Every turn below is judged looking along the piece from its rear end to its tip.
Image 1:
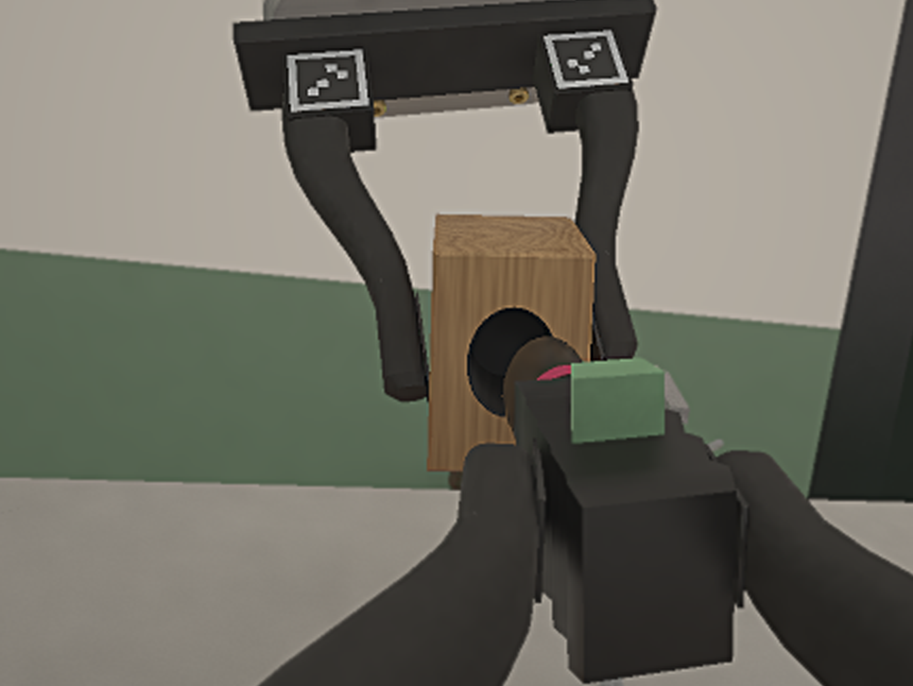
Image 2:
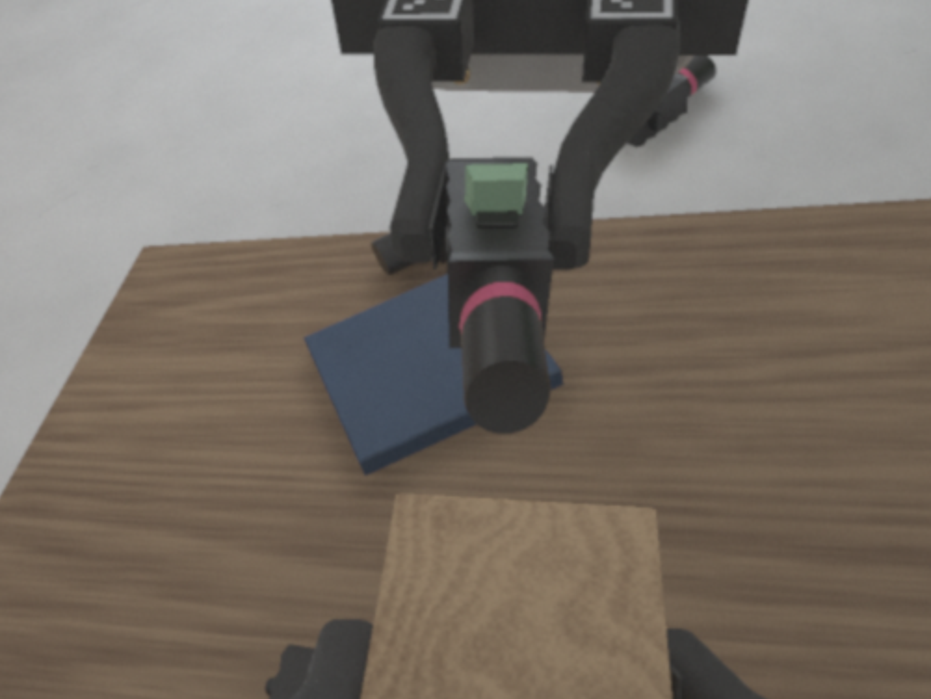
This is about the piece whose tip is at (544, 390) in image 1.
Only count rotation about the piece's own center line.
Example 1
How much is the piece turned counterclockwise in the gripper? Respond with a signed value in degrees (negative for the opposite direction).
3
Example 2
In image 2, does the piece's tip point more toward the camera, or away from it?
Toward
